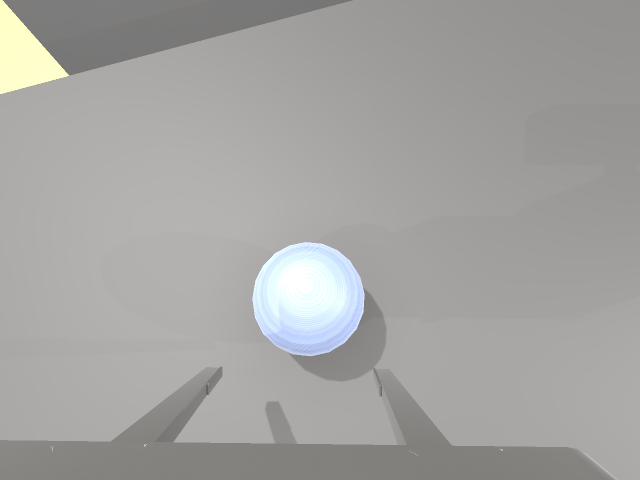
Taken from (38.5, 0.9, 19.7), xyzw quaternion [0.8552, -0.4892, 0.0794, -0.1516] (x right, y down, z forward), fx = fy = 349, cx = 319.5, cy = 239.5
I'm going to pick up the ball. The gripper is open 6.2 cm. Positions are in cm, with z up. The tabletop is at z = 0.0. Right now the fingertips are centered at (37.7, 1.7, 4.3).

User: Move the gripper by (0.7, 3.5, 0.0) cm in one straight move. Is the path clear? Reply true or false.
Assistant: false
